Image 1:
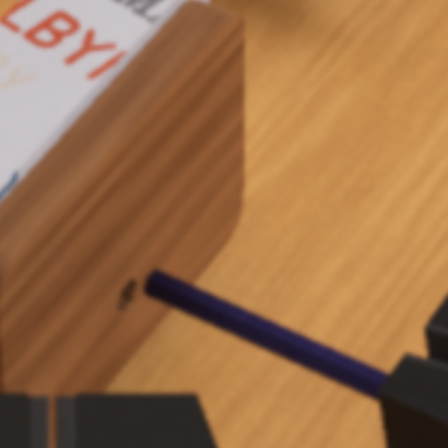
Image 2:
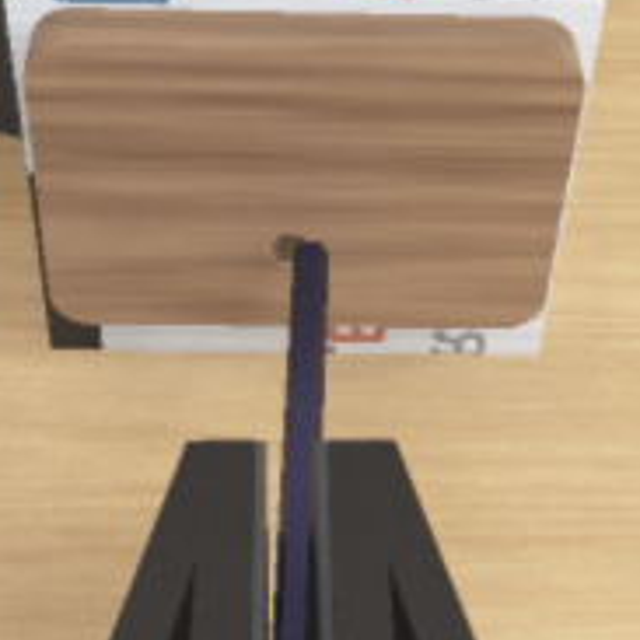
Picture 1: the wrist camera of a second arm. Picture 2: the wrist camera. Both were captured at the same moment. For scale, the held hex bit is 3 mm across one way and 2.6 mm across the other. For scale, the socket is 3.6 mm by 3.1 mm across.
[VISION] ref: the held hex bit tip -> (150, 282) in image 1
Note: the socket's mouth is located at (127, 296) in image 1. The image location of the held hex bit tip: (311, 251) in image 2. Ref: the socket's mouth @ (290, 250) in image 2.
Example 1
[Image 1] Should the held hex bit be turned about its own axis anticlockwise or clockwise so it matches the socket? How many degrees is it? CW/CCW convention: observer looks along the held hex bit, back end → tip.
1.3 deg clockwise
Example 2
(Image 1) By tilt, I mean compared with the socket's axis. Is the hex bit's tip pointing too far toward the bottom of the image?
No
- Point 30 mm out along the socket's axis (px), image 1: (411, 414)
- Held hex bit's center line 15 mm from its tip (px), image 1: (286, 343)
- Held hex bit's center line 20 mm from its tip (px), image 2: (303, 432)
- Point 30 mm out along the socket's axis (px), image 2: (292, 532)
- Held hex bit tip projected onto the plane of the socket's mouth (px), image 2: (311, 239)
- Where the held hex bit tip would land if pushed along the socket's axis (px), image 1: (136, 276)
